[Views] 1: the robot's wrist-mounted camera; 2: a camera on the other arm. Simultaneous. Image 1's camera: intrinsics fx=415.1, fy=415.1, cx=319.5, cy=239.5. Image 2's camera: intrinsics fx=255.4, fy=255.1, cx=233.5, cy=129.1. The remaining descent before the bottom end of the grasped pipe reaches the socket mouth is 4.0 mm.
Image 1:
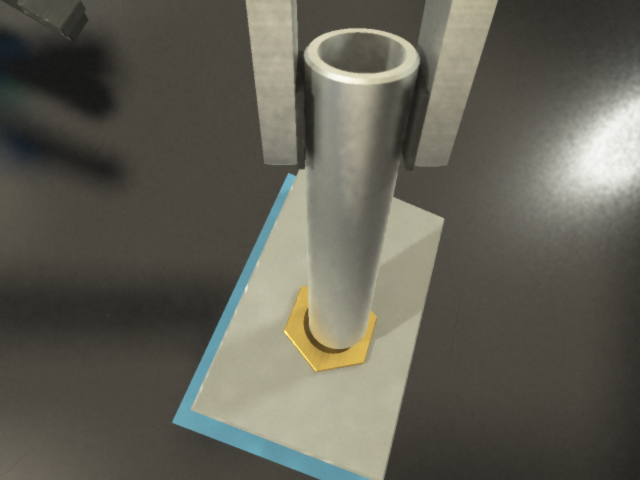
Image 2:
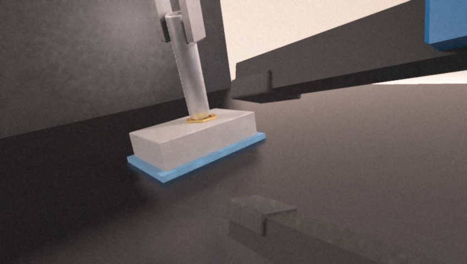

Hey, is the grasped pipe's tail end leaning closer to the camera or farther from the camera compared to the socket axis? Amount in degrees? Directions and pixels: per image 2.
20 deg closer
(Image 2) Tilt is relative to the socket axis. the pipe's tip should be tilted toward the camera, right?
yes
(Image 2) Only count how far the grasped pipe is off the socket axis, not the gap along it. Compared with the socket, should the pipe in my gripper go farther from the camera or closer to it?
It should go closer to the camera.
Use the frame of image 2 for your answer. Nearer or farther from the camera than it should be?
farther
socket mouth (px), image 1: [332, 323]
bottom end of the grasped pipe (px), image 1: [338, 321]
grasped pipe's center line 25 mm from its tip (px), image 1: [341, 284]
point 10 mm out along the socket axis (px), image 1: [338, 317]
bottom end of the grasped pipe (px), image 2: [199, 113]
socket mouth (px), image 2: [201, 117]
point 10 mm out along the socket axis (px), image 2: [199, 108]
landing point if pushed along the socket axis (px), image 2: [200, 117]
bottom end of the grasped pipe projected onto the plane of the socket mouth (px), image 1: [335, 324]
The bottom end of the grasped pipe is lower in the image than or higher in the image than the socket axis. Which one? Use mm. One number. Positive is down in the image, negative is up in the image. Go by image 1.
0
